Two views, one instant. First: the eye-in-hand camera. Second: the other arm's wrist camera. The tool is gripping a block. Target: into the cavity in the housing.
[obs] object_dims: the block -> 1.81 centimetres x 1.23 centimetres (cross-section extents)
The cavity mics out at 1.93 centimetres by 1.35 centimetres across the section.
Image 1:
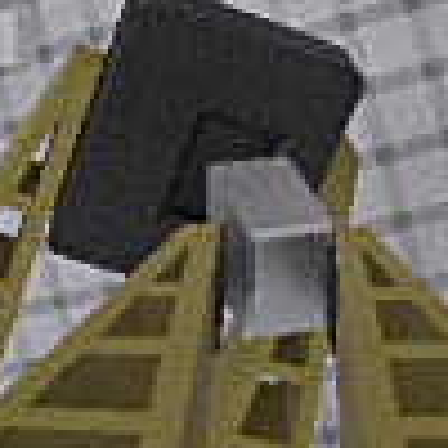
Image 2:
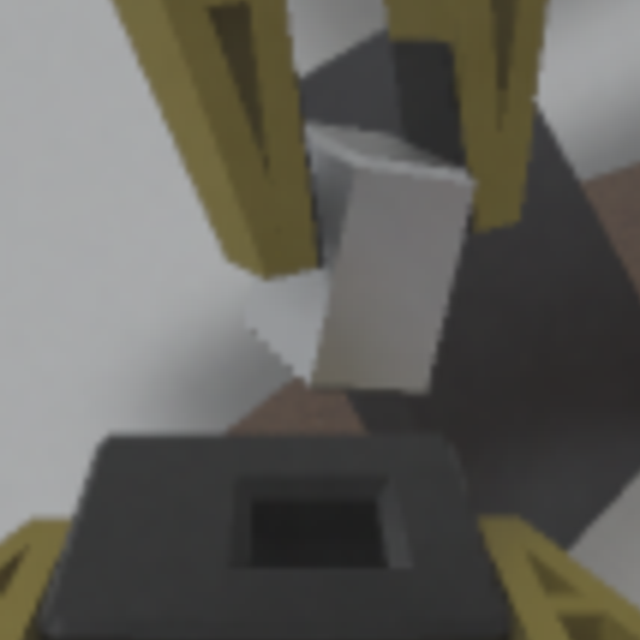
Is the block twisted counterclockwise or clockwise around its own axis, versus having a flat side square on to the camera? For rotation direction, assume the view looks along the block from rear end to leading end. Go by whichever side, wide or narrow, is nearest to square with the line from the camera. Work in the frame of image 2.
counterclockwise
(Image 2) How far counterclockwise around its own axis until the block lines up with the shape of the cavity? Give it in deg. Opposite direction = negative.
-21
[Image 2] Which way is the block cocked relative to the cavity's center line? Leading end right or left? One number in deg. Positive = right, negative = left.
-11
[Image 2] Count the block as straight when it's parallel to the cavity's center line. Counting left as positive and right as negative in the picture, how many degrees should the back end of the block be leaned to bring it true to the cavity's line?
11°
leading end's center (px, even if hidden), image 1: (245, 209)
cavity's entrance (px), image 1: (223, 183)
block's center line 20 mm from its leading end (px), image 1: (284, 276)
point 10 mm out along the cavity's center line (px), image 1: (228, 207)
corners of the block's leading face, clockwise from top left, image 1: (213, 167), (278, 159), (275, 248), (212, 257)
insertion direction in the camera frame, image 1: [-0.12, -0.36, 0.92]
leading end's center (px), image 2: (329, 363)
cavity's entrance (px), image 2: (317, 518)
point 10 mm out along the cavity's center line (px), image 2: (318, 425)
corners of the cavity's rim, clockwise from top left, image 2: (252, 482), (377, 482), (391, 558), (248, 559)
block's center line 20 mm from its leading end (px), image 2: (372, 168)
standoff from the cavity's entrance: 15.5 mm
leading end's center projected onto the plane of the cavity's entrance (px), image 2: (327, 507)
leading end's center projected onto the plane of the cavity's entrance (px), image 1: (236, 170)
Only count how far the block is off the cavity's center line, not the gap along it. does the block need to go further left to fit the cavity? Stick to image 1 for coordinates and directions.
yes
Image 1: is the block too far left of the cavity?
no
